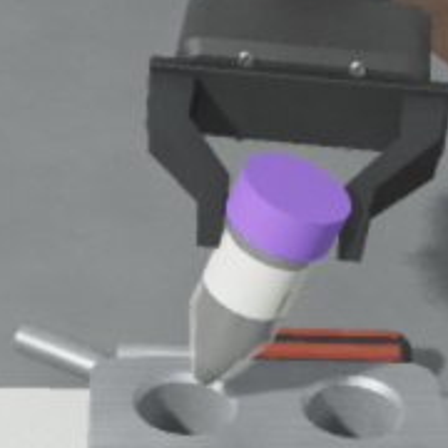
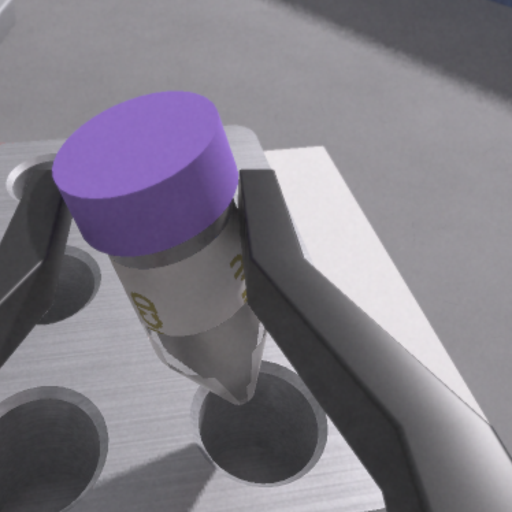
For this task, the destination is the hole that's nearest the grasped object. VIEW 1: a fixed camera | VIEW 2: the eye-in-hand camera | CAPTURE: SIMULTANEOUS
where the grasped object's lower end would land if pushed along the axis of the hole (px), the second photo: (239,416)
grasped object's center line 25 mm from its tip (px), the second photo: (208,315)
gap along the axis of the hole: 8.9 mm
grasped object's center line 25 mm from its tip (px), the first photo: (233,316)
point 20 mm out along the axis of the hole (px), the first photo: (189,348)
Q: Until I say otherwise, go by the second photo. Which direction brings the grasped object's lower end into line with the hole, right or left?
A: right
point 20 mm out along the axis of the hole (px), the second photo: (262,357)
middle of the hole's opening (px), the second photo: (258,417)
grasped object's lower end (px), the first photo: (201,381)
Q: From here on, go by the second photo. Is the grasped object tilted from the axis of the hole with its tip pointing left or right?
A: right
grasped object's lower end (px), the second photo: (240,391)
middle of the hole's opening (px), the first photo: (185,403)
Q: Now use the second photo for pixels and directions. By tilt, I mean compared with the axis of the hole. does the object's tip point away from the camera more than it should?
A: yes
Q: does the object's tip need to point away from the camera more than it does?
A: no
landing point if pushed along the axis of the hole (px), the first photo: (199,405)
